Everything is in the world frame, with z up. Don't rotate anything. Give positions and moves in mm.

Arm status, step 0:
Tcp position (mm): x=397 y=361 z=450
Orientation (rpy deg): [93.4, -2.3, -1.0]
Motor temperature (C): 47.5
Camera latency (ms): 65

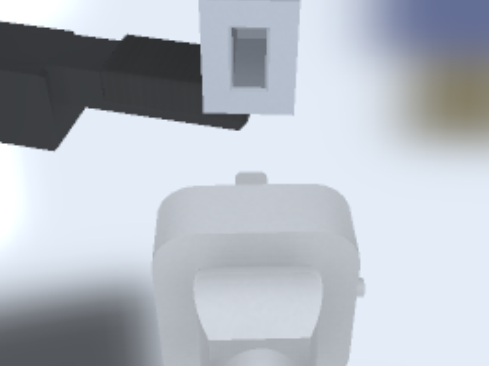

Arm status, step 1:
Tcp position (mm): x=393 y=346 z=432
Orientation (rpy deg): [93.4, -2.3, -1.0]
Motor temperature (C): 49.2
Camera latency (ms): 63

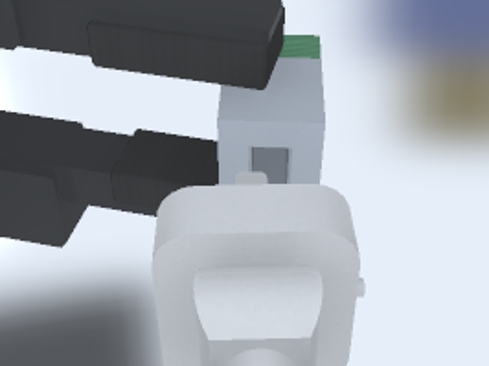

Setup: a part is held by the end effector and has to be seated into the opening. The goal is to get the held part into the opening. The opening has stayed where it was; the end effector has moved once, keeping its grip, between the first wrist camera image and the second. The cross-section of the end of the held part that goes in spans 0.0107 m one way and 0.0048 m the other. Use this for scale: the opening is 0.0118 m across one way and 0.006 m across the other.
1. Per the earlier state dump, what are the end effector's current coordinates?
x=393 y=346 z=432

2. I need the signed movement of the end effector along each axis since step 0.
x=-4 y=-15 z=-18
